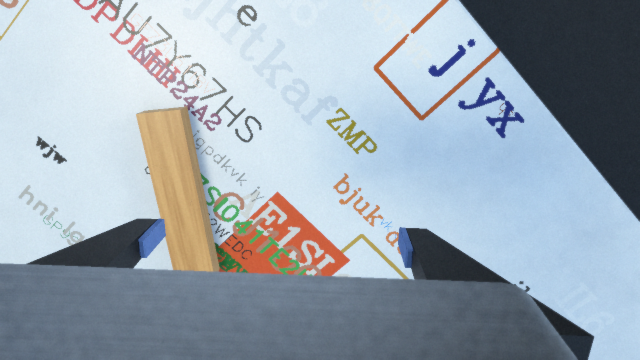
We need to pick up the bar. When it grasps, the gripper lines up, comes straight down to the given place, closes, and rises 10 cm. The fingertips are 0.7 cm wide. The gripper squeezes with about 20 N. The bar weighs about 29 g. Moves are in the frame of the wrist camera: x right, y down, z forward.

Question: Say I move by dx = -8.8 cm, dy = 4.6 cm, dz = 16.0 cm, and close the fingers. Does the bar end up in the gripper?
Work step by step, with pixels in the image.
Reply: Open fingertips: [126, 265] and [239, 269]
Their height above the table: 0.7 cm
Way in: clear.
The fingers overlap it by 0.6 cm from their tips.
Width at the pads: 2.9 cm
Once gripped, the pads press on it head-on.
Weight: about 29 g
Center of mass: [181, 197], 5.5 cm horizontally from the middle of where it's gripped
The pads can hold that.
Answer: Yes

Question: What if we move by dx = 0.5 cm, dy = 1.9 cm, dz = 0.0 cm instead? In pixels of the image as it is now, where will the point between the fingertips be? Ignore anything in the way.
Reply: [295, 283]

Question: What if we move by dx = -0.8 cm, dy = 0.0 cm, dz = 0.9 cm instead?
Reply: [262, 228]

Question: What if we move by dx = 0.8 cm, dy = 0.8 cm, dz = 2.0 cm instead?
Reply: [306, 245]

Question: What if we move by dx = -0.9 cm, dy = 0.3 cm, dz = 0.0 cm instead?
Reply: [255, 238]

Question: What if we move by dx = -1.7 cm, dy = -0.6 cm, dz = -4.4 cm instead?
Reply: [198, 228]

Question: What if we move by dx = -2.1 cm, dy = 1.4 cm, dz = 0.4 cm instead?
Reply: [224, 269]

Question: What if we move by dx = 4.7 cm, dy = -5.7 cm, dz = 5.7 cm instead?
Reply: [386, 102]
